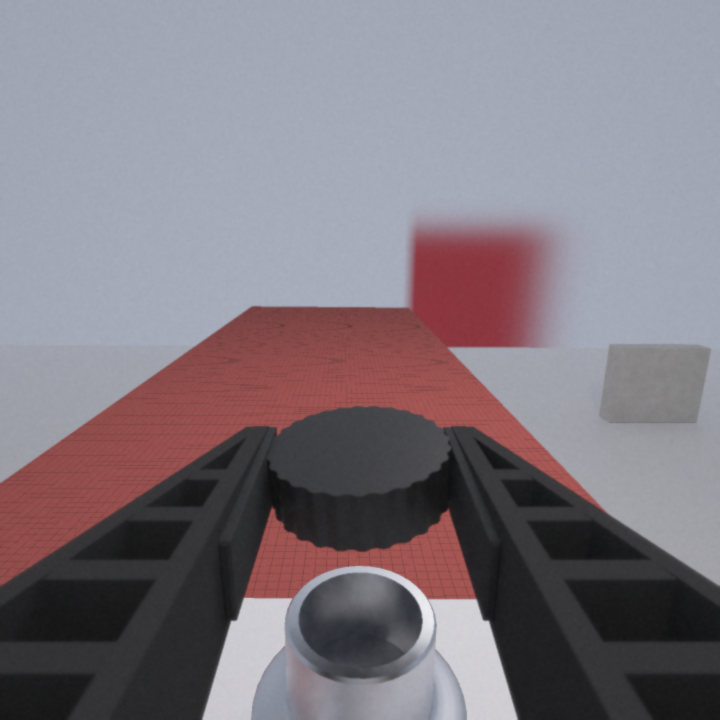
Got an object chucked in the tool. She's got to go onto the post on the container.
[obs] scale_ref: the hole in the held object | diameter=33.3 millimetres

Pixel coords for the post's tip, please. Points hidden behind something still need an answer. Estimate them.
[360, 614]

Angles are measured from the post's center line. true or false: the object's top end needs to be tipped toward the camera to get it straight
false

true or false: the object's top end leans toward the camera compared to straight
true

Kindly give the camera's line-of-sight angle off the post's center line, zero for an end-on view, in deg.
47.8°

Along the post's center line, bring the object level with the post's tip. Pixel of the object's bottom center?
[359, 595]

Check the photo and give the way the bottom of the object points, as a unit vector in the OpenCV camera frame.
[0.05, 0.95, 0.31]

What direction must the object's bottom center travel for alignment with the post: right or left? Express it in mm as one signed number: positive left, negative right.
-0.3

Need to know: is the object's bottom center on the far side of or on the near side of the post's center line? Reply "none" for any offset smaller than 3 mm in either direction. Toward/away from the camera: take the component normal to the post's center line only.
Far side

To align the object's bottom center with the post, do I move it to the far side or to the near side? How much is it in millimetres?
Near side, 5.5 mm

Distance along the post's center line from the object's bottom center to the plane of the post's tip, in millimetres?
26.2 mm

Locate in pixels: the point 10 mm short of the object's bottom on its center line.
[358, 448]

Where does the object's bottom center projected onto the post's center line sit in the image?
[362, 504]

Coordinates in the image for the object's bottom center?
[361, 490]

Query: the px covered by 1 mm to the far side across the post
3.6

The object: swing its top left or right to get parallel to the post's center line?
Right
